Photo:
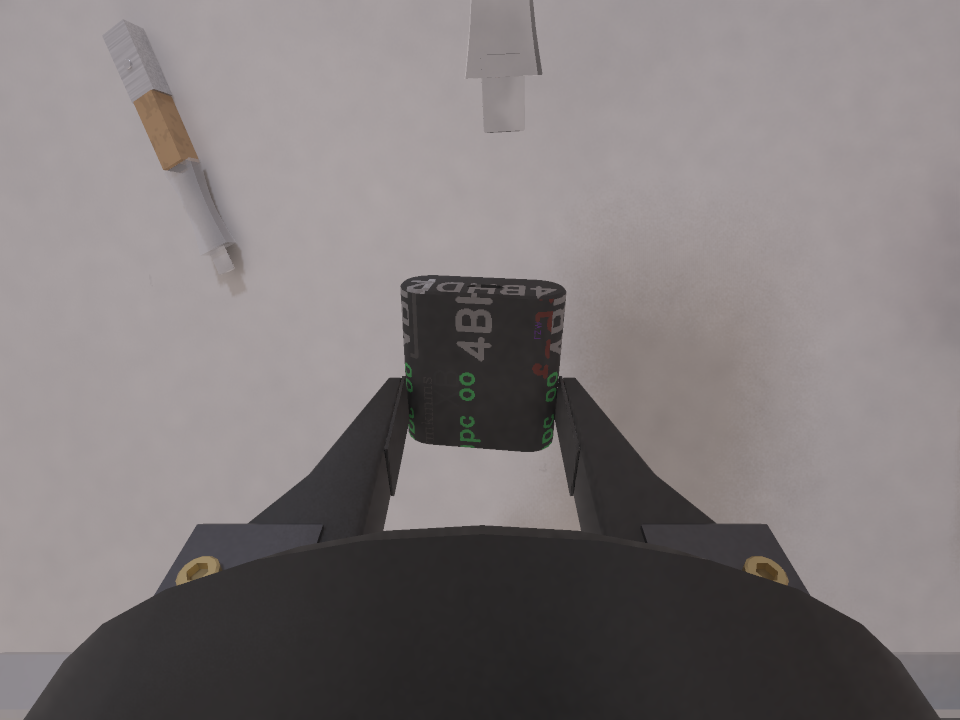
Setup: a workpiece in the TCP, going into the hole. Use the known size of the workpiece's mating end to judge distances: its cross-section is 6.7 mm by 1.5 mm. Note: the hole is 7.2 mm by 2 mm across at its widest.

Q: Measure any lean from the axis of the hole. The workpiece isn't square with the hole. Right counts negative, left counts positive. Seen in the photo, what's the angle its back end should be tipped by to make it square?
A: -3.4°

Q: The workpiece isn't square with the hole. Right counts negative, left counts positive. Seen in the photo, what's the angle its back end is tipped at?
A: 3.4°

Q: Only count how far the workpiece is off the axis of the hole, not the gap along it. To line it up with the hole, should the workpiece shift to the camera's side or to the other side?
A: the other side

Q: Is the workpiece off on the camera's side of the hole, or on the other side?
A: the camera's side

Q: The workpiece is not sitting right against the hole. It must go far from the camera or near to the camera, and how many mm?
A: Far from the camera, by 2 mm.

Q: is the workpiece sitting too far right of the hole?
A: yes

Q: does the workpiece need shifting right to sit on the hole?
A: no

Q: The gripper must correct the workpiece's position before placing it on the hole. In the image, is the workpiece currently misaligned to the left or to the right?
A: To the right

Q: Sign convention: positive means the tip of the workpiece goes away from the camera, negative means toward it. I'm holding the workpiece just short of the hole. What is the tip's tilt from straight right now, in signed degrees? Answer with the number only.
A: 5.2

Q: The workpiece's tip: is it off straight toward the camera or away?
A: Away, by 5.2°.

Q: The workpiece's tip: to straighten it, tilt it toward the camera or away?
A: Toward, by 5.2°.
